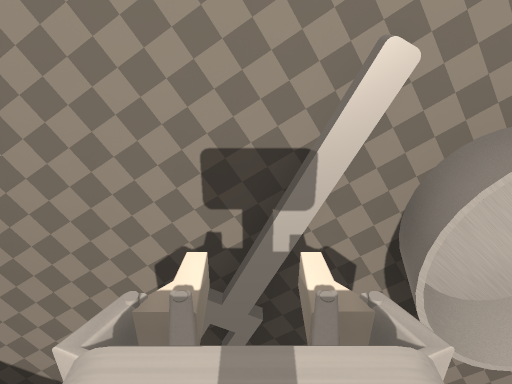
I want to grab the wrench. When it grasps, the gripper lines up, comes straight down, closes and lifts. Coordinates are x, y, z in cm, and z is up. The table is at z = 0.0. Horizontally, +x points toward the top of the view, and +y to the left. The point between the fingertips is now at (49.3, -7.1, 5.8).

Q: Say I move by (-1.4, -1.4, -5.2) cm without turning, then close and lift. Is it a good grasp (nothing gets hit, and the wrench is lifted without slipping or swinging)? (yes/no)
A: yes

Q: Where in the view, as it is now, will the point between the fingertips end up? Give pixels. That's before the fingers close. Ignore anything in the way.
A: (280, 226)

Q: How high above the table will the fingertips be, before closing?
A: 0.5 cm

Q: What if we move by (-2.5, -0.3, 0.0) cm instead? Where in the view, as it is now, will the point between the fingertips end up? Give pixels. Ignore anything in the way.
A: (260, 317)

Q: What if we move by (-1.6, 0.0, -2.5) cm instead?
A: (254, 261)
